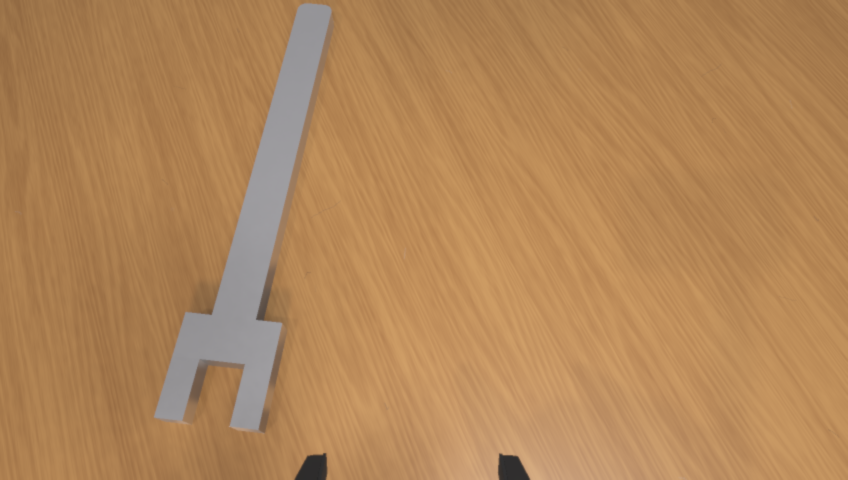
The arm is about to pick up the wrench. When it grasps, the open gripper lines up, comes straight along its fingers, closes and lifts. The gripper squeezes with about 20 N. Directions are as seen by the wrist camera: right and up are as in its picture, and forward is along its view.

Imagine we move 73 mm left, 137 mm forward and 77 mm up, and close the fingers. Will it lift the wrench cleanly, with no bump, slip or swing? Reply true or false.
true
